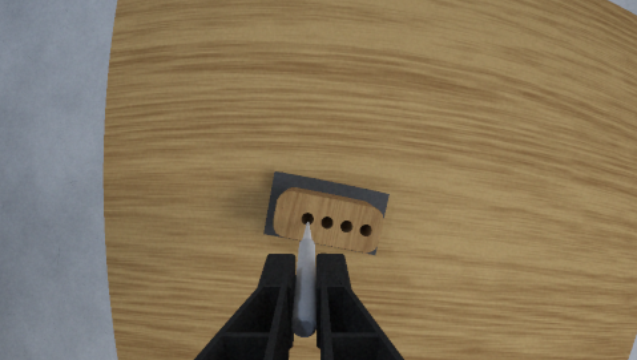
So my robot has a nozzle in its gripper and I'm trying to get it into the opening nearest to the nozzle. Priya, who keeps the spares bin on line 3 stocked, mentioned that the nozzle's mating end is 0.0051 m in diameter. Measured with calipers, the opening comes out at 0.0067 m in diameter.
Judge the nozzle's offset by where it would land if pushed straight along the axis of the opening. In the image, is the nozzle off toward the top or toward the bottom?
Bottom
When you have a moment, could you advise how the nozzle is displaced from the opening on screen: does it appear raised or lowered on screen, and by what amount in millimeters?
Lowered, 2 mm
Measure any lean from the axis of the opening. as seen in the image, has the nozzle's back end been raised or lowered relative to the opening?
it's been lowered.
